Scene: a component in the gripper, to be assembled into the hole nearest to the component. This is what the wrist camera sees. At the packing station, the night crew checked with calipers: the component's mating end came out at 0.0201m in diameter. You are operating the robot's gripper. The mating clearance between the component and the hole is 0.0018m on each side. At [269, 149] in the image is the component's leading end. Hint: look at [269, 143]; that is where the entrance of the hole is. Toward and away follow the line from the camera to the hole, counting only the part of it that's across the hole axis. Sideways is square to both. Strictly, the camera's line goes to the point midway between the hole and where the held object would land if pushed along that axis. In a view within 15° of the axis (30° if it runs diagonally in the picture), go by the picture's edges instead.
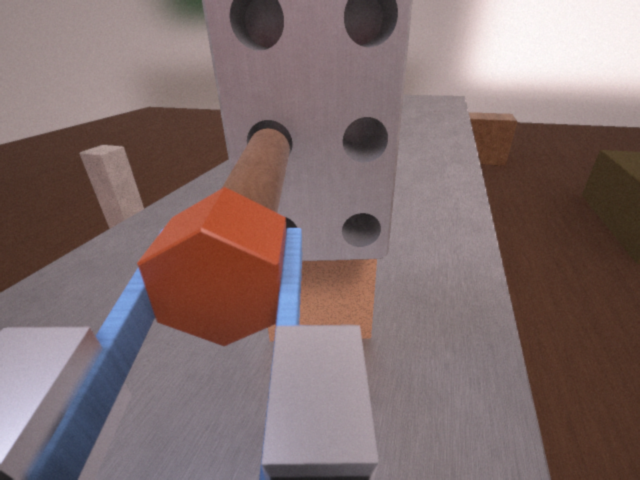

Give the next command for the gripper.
It's lined up and straight, so push it straight in.
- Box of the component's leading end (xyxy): [248, 128, 289, 168]
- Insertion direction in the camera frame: [-0.02, -0.51, 0.86]
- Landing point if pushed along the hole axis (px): [271, 143]
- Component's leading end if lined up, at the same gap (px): [267, 149]
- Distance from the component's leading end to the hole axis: 1 mm
